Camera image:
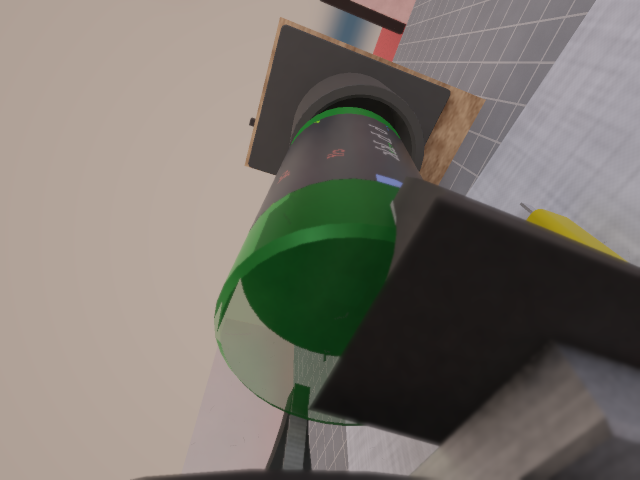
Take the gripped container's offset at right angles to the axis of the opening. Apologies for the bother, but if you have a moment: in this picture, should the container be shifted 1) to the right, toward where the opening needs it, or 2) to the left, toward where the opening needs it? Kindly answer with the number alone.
1

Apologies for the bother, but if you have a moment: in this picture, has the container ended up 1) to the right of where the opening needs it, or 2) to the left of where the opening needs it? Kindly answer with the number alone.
2

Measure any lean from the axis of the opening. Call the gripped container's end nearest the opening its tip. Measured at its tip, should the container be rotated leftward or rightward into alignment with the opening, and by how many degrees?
Leftward, 4°

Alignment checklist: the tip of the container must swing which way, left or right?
left

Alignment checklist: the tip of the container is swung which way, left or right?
right

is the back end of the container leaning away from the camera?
no

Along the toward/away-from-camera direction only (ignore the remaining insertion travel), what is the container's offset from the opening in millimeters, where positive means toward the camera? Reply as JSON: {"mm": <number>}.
{"mm": 5.1}

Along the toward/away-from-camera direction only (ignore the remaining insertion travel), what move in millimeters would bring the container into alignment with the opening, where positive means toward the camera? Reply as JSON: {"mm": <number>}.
{"mm": -5.1}

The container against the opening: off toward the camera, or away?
toward the camera
